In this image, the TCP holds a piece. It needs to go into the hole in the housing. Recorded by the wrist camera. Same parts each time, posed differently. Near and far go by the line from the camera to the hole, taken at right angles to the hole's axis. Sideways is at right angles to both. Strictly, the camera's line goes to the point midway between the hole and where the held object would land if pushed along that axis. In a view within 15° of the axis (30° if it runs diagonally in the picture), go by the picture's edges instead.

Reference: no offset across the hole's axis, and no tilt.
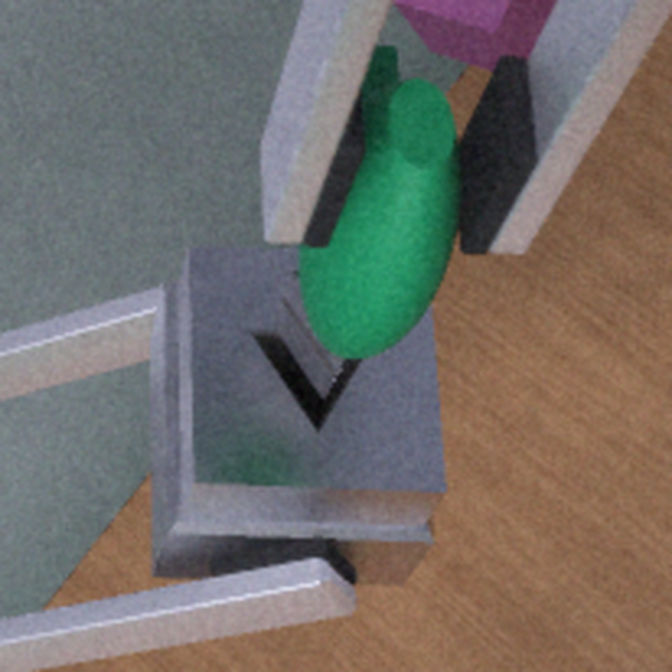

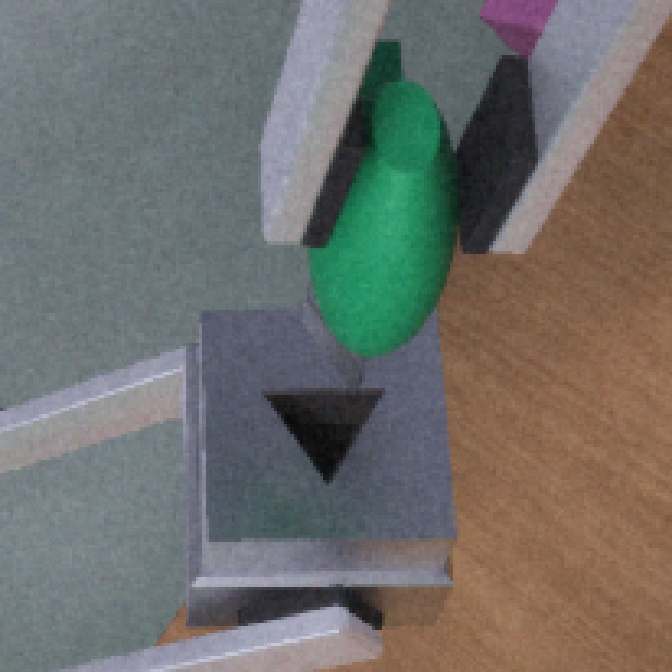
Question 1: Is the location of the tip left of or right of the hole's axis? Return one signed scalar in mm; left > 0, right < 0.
-0.8
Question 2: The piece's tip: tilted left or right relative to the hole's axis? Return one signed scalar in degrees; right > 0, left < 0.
0
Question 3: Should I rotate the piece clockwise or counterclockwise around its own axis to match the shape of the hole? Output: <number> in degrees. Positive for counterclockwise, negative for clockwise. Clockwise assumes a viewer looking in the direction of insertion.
0
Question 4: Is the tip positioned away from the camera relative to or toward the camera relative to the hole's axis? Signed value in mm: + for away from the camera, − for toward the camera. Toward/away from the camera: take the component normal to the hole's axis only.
+4.0
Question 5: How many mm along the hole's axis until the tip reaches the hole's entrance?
9.7 mm

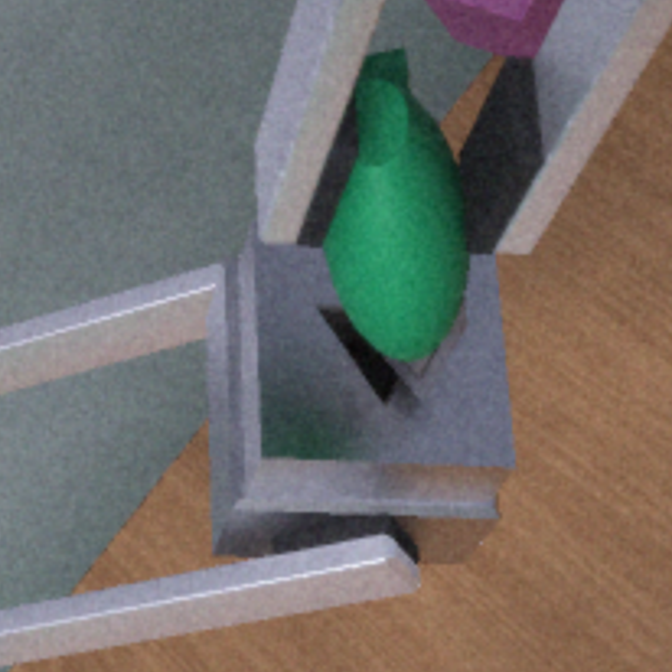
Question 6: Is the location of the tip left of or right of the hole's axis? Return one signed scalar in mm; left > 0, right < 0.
-4.7
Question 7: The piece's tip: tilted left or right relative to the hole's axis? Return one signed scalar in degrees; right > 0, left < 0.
+21
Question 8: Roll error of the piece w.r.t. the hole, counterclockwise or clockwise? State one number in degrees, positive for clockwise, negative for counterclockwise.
0
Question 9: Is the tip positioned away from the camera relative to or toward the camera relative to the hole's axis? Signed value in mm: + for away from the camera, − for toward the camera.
-1.3
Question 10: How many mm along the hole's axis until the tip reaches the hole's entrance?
2.1 mm

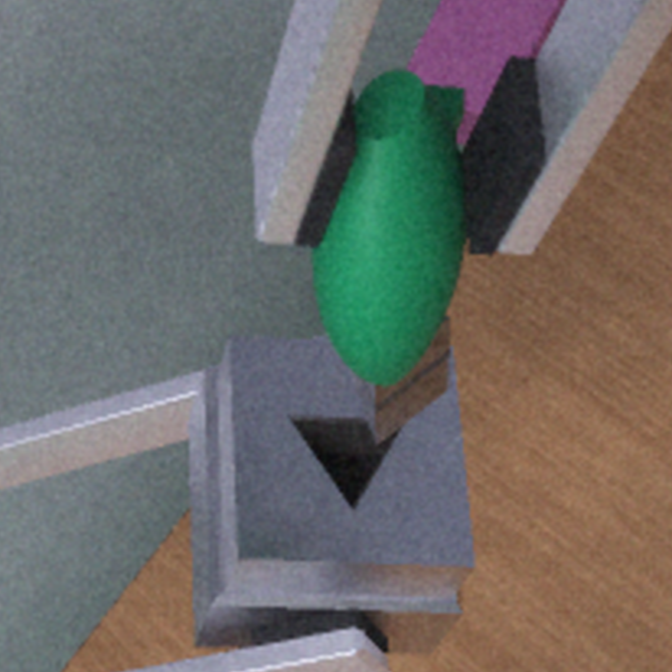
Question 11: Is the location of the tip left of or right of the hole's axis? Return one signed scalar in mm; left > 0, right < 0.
-2.0
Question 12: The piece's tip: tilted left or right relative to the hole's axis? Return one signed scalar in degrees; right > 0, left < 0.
+18
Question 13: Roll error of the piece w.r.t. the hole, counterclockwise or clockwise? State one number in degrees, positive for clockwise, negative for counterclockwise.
+20
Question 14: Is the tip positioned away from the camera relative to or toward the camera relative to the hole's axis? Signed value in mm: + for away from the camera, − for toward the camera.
-3.8
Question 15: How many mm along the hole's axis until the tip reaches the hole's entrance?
17.1 mm

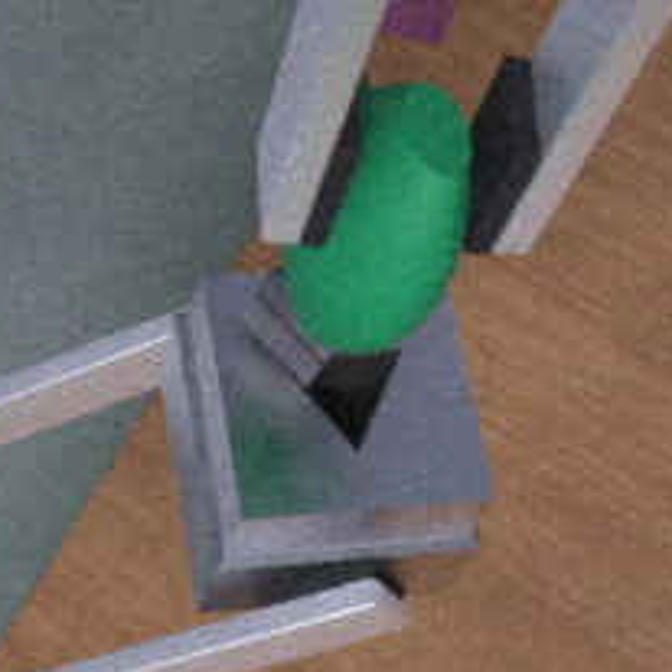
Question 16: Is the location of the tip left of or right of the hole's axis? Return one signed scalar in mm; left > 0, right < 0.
+7.3
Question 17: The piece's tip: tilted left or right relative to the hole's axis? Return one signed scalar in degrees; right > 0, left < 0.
-7
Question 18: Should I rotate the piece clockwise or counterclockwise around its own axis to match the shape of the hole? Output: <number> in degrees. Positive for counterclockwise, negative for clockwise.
-6
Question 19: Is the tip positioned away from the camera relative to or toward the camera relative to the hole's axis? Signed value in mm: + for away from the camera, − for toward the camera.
+2.2
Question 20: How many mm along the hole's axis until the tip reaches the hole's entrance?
1.0 mm

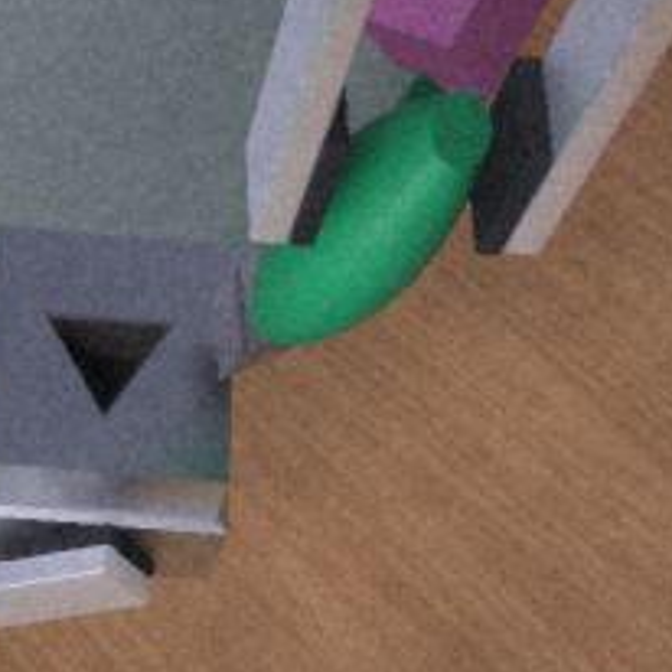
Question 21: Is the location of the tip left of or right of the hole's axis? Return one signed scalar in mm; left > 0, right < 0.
-13.5
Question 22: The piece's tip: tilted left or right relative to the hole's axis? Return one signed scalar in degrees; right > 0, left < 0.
-19
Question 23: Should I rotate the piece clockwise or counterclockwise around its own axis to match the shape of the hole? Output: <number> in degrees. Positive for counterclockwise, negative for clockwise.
+24
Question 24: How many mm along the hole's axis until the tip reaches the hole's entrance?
3.4 mm

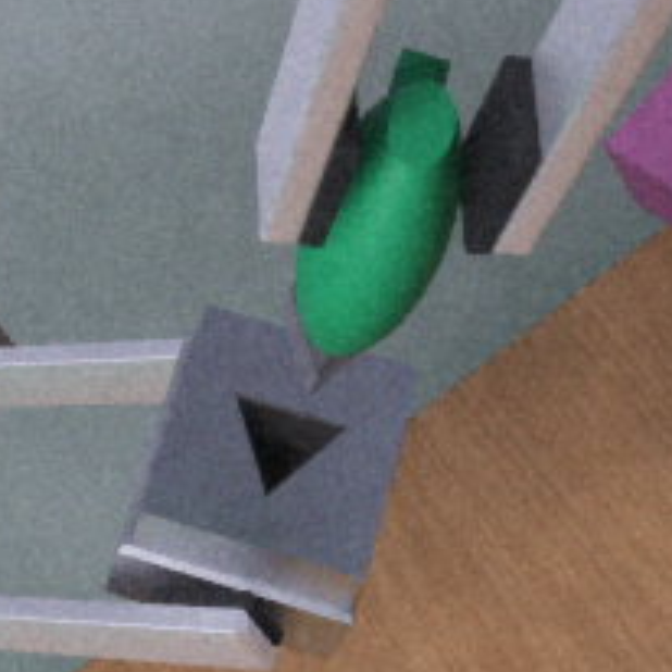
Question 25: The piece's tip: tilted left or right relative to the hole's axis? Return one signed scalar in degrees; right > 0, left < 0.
0
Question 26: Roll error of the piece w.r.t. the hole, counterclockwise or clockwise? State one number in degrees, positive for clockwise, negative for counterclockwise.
0
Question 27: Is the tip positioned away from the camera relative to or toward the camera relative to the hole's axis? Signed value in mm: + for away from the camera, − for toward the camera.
+0.4
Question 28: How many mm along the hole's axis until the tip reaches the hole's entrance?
19.3 mm

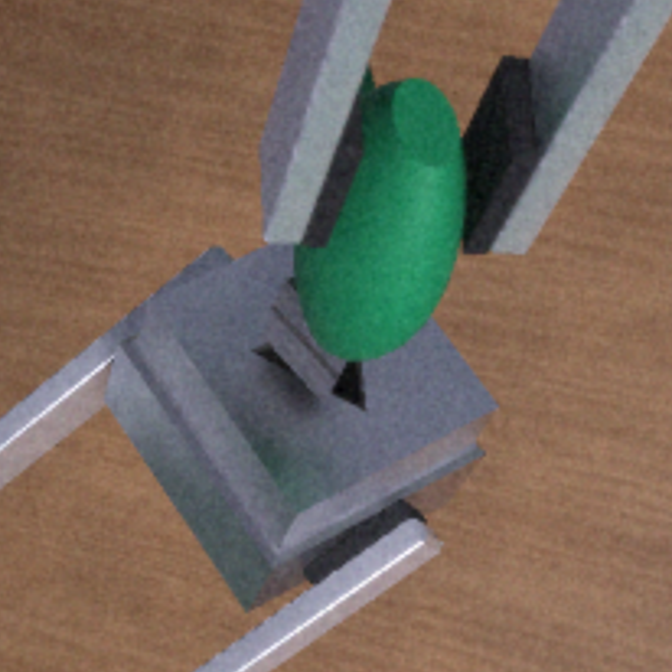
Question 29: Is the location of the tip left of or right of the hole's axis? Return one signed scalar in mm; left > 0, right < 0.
+1.0
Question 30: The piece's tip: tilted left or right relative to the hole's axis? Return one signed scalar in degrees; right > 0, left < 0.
0
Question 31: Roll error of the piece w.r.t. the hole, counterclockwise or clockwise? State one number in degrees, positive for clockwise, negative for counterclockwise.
+23
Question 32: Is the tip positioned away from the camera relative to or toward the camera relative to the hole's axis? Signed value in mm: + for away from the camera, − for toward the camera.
-2.6
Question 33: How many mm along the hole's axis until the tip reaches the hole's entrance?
2.4 mm
